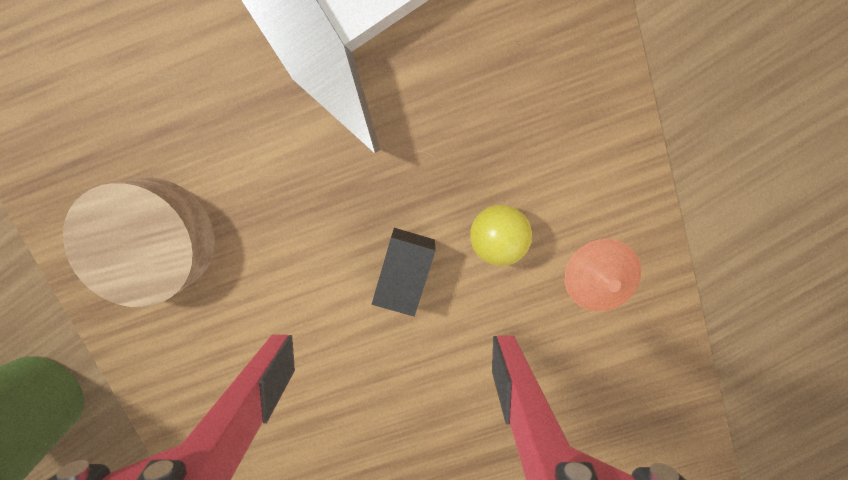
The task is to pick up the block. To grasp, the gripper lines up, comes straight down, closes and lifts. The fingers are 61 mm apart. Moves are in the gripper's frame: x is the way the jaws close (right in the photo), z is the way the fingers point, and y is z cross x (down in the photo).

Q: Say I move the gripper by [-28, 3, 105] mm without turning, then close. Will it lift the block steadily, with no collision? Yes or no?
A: No
